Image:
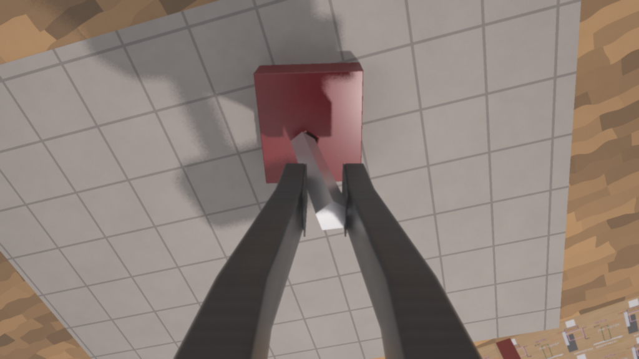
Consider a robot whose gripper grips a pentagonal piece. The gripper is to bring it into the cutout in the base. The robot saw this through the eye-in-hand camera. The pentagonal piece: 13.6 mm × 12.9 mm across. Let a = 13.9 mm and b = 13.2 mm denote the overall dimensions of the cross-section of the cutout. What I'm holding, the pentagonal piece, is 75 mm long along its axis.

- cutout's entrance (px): [306, 142]
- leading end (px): [302, 143]
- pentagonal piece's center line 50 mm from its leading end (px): [320, 186]
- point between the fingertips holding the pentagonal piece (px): [324, 182]
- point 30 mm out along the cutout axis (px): [304, 165]
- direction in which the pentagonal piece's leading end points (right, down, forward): [-0.20, -0.46, 0.86]
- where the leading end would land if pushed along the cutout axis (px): [303, 140]

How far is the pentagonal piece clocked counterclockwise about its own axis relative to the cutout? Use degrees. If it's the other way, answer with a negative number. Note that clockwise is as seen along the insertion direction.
-1.8

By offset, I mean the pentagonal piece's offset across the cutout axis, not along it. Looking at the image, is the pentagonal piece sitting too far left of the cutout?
Yes

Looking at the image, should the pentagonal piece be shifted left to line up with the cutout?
No

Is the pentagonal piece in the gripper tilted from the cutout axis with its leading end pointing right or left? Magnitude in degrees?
left, 11.6 deg

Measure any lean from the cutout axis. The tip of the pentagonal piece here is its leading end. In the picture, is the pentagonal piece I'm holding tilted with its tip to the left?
Yes

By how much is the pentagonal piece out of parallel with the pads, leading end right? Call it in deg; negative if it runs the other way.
-11.7
